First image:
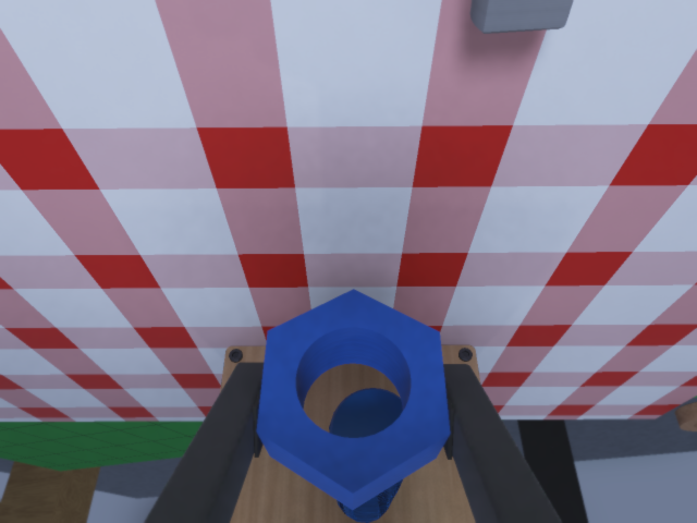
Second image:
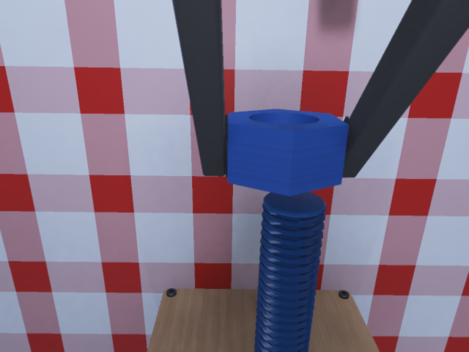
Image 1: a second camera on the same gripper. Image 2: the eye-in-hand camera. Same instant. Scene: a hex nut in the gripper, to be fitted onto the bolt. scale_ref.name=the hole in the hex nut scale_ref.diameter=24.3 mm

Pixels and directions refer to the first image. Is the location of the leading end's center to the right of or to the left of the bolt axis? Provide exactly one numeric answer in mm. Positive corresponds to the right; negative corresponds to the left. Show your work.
Leading end at (353, 410), bolt at (374, 430)
Gap along the axis ≈ 9.6 mm
Pushed straight on, it lands at (352, 421)
Its miss has a component of 22.6 px to the left
Scale that way ≈ 3.87 px/mm
Offset = 22.6 / 3.87 = 5.8 mm
Final answer: -5.8

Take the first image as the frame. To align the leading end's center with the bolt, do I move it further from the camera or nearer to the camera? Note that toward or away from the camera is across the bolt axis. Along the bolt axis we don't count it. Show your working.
The first image: leading end at (353, 410), bolt at (374, 430)
The second image: leading end at (280, 173), bolt at (294, 200)
Let g be the gap along the axis, d the offset away from the first image's camera, and s the offset to the right in the first image
s ≈ -5.8 mm
In the first image it looks 3.6 mm out along the axis: 0.26 g + 0.96 d + 0.08 s = 3.6
In the second image it looks 9.3 mm out along the axis: 0.91 g + 0.4 d + 0.04 s = 9.3
Solving: g = 9.8 mm, d = 1.6 mm
Final answer: Nearer
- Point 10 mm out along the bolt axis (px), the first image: (376, 419)
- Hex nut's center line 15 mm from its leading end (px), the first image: (353, 388)
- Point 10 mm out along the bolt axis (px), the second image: (296, 174)
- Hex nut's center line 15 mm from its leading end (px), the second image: (282, 133)
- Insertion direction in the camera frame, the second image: [-0.02, 0.94, 0.35]
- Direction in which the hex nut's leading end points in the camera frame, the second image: [-0.01, 0.94, 0.33]
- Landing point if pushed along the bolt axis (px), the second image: (278, 197)
